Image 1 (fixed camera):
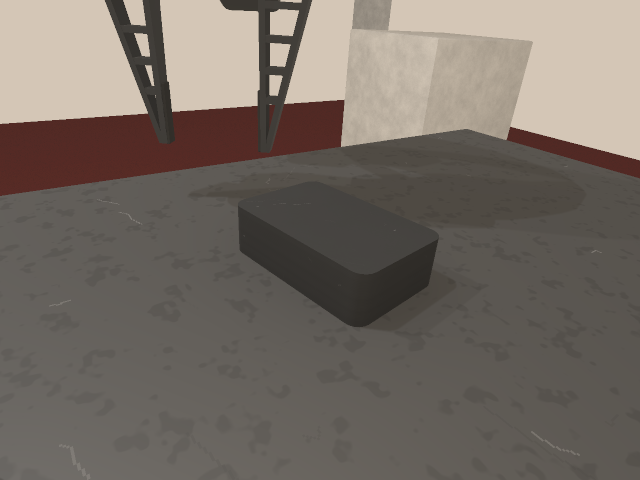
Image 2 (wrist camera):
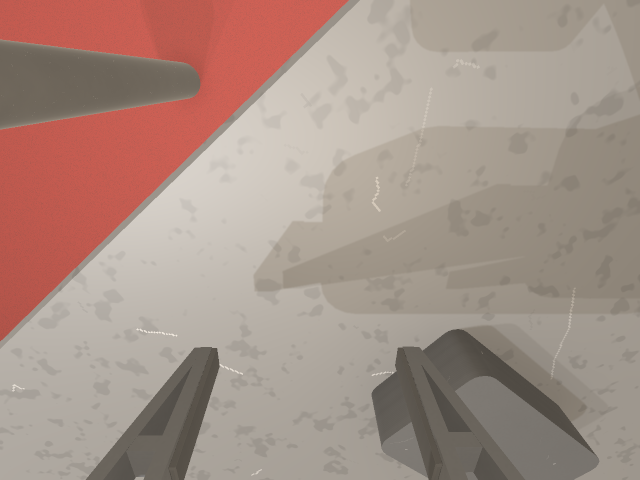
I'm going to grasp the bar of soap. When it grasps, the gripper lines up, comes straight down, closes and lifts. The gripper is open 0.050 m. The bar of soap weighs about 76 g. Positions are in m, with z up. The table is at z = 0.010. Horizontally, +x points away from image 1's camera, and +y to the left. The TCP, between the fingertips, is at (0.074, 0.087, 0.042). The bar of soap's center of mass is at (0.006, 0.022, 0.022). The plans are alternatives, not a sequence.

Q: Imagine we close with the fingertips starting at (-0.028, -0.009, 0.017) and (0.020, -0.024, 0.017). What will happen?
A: It slips out as the fingers close.

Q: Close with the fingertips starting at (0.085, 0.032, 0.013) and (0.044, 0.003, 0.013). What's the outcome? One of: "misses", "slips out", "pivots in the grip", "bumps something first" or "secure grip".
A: misses

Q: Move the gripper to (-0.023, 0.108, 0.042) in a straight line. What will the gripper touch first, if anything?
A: Nothing

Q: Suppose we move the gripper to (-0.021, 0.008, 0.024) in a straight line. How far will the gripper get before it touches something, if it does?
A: About 0.059 m

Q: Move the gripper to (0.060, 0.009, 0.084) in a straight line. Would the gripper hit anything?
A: No.
